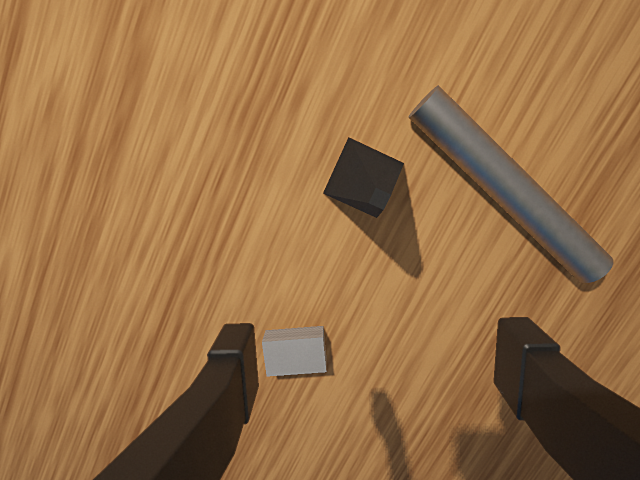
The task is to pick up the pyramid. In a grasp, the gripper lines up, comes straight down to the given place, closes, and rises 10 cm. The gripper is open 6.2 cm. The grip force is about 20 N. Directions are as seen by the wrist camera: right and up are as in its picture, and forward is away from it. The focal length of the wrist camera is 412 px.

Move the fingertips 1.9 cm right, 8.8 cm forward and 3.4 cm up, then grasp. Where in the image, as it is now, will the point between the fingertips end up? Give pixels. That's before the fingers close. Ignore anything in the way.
(389, 231)

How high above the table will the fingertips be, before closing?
6.1 cm

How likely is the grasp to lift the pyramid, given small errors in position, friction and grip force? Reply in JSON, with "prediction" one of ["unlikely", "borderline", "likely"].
{"prediction": "unlikely"}

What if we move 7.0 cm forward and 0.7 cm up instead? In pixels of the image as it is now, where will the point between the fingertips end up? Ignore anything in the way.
(353, 292)

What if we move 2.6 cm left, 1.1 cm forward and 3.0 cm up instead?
(280, 240)

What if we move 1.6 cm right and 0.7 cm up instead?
(437, 325)

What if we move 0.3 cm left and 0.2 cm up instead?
(364, 344)

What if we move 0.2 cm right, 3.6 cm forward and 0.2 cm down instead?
(368, 330)

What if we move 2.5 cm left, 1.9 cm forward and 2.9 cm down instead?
(286, 430)

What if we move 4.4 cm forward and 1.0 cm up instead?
(358, 293)

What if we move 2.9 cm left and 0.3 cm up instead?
(263, 341)
